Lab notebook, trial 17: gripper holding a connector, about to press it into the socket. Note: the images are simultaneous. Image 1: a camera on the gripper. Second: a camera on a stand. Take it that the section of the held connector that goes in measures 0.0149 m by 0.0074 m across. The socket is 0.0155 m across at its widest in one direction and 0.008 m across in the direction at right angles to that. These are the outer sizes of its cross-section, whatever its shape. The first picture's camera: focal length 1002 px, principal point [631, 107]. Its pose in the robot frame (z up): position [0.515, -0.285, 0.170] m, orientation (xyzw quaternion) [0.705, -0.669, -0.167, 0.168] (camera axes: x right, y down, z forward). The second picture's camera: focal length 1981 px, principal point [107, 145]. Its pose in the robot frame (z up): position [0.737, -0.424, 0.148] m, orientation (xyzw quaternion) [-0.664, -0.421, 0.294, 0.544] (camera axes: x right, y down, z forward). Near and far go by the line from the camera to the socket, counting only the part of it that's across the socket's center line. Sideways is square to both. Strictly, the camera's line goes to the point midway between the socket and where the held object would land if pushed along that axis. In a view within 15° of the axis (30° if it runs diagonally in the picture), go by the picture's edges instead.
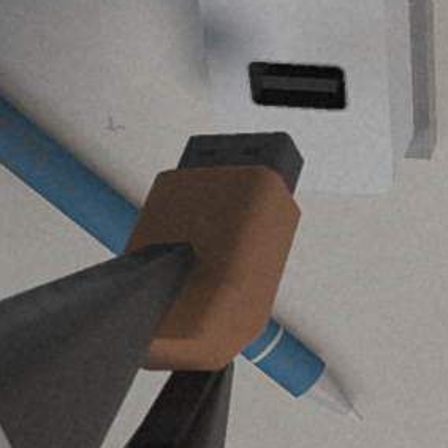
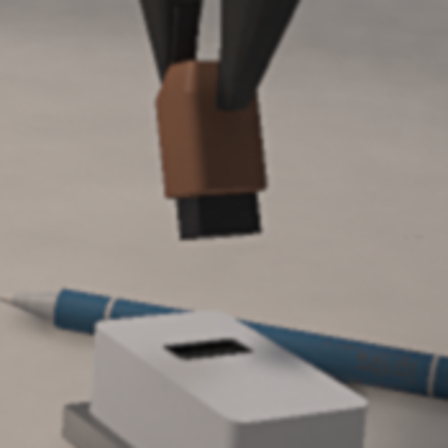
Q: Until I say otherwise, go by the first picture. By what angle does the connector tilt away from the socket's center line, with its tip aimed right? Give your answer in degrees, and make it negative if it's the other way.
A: -11

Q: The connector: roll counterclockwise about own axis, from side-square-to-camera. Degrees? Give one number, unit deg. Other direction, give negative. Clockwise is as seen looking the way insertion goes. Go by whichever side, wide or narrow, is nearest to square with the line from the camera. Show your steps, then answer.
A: Across its tip, its midline runs from [198, 150] to [297, 146]
Square to the camera, that would run from [194, 132] to [299, 165]
So it's rolled about 33° counterclockwise
Answer: 33

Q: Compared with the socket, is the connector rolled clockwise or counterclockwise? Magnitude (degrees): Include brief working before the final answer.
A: Across its tip, its midline runs from [198, 150] to [297, 146]
Matched to the socket, that would run from [195, 145] to [300, 152]
So it's rolled about 9° counterclockwise
Answer: counterclockwise, 9 degrees

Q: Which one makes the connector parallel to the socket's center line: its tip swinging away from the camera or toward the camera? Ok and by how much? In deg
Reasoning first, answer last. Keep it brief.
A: If it were straight, the connector would be seen about 36° from end-on
It's seen about 54° from end-on
Its rear end leans 54 - 36 = 18° away from the camera, so its tip points toward the camera
Answer: away, 18 degrees
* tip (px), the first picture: [247, 148]
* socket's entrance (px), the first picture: [297, 86]
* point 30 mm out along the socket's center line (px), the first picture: [230, 183]
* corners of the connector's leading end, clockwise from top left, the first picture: [187, 134], [288, 129], [306, 163], [208, 167]
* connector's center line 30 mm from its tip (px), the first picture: [177, 337]
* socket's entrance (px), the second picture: [208, 349]
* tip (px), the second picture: [221, 237]
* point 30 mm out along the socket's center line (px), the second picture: [221, 194]
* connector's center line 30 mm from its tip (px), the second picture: [204, 76]
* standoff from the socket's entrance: 22.0 mm
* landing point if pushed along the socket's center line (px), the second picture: [211, 350]
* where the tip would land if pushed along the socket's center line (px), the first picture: [295, 81]

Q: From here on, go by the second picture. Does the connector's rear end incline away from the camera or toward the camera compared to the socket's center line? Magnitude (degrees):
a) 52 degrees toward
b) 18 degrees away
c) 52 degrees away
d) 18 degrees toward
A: b

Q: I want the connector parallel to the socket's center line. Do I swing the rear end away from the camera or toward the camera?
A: toward
